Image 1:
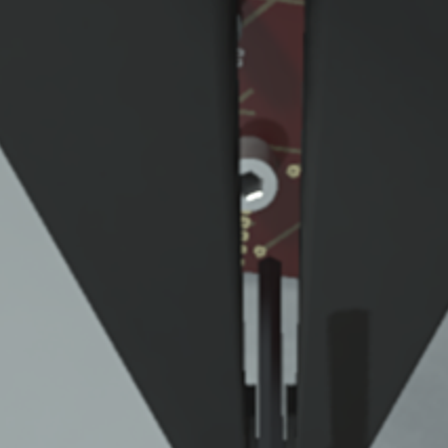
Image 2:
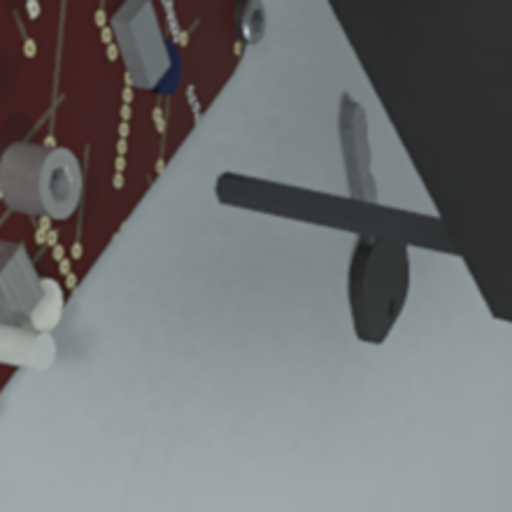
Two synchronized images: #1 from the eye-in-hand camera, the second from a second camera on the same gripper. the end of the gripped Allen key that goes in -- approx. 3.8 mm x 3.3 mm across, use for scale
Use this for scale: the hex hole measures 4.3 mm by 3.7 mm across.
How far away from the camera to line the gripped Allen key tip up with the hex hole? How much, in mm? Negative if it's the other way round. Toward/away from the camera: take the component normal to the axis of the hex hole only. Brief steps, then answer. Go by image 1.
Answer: Image 1: leading end at (269, 266), hex hole at (249, 185)
Image 2: leading end at (221, 186), hex hole at (60, 184)
Let g be the gap along the axis, d the offset away from image 1's camera, and s the offset to the right in image 1
s ≈ 2.8 mm
In image 1 it looks 10.1 mm out along the axis: 0.53 g + 0.84 d - 0.01 s = 10.1
In image 2 it looks 17.5 mm out along the axis: 0.82 g + 0.44 d + 0.35 s = 17.5
Solving: g = 20.7 mm, d = -1.0 mm
Answer: 1.0
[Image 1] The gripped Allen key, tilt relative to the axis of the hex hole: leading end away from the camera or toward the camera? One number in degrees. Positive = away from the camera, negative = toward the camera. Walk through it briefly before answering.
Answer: If it were straight, the gripped Allen key would be seen about 36° from end-on
It's seen about 39° from end-on
Its rear end leans 39 - 36 = 3° away from the camera, so its leading end points toward the camera
Answer: -3
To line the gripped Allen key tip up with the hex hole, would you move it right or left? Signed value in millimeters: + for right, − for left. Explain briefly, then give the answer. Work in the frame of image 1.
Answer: Leading end at (269, 266), hex hole at (249, 185)
Gap along the axis ≈ 20.6 mm
Pushed straight in, it lands at (267, 178)
Its miss has a component of 18.6 px right
Scale that way ≈ 6.74 px/mm
Offset = 18.6 / 6.74 = 2.8 mm
Answer: -2.8
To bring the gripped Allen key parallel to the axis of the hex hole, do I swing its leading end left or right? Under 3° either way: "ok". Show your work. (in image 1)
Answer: Leading end at (269, 266)
30 mm back along its center line: (270, 425)
If it were straight, that would be at (272, 416)
The difference has a component of 2.6 px left
At about 7.89 px/mm, that's 2.6 / 7.89 = 0.3 mm
Its rear end leans asin(0.3 / 30) = 1° that way, so its leading end points right
Answer: ok
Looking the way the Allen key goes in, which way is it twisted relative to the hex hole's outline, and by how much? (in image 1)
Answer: Counterclockwise, 8°
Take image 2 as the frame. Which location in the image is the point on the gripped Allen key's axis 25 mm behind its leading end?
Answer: (421, 230)
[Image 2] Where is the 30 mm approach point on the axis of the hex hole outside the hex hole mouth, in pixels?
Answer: (288, 223)
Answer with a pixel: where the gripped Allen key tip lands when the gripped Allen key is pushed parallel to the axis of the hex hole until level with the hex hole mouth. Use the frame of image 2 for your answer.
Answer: (67, 160)
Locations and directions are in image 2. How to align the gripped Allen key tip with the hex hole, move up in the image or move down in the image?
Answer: down
